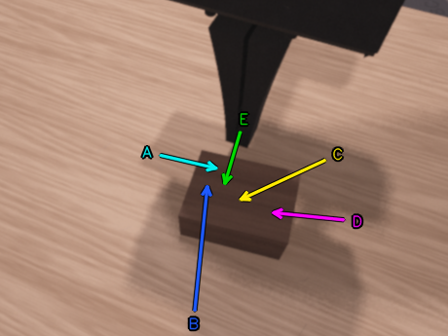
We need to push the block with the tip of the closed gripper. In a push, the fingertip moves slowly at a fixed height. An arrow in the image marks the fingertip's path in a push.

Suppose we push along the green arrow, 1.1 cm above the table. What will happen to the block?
It slides, and turns counterclockwise by about 15° (seen from above).

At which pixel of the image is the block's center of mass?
(239, 204)

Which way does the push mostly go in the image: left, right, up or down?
down
